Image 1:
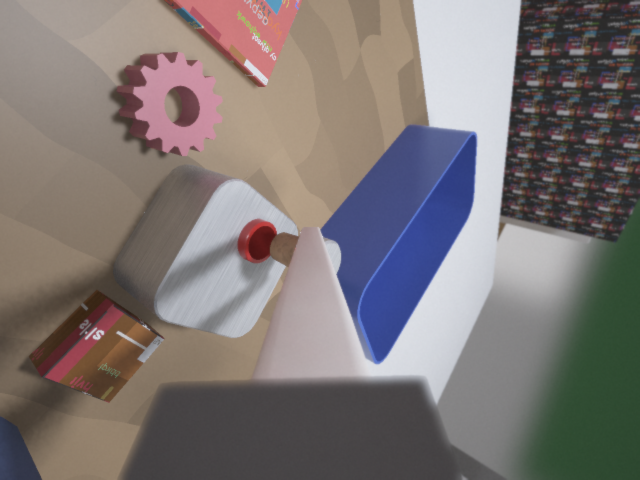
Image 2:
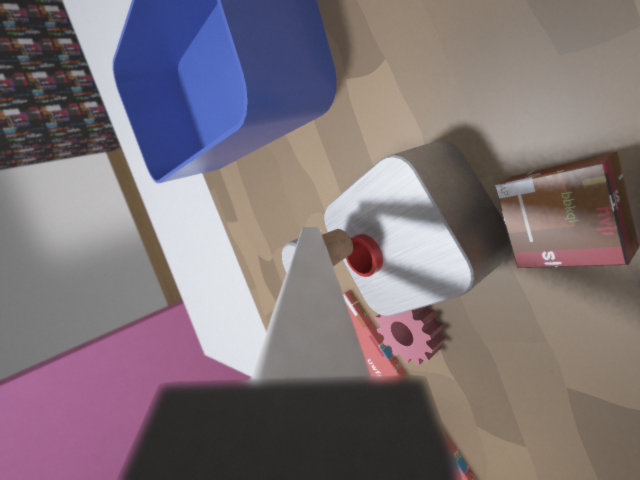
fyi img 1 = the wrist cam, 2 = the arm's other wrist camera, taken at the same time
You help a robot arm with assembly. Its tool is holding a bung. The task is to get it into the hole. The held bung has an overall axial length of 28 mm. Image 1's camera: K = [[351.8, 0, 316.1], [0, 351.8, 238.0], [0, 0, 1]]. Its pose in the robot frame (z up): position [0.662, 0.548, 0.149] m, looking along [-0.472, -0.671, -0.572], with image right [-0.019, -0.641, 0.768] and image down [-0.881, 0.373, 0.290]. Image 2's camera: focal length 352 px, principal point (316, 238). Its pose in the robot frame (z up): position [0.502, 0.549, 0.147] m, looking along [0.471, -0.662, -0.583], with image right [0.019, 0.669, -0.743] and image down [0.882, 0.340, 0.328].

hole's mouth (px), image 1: (262, 243)
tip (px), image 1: (281, 246)
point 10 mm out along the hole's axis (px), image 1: (277, 249)
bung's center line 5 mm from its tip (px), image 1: (288, 249)
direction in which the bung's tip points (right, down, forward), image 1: [-0.75, -0.27, 0.60]
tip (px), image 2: (341, 242)
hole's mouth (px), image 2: (359, 257)
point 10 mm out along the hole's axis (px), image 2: (344, 265)
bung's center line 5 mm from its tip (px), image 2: (334, 246)
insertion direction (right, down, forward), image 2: [0.74, -0.33, 0.58]
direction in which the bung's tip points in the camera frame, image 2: [0.72, -0.36, 0.59]
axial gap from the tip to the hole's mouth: 0.0022 m
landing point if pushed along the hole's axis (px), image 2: (345, 241)
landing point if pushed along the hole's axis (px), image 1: (277, 245)

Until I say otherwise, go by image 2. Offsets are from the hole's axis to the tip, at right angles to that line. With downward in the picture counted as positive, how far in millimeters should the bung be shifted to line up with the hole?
+9.9 mm

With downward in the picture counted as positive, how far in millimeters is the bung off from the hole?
-9.9 mm

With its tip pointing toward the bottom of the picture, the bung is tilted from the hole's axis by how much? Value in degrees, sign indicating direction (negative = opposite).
-2

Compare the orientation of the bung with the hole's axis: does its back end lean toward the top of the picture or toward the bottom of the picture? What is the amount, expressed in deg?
down, 2°

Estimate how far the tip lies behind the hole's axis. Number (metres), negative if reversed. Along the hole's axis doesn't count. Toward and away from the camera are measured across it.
0.0037

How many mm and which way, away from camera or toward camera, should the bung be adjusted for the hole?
3.7 mm toward the camera.

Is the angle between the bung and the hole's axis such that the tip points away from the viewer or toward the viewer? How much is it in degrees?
0°
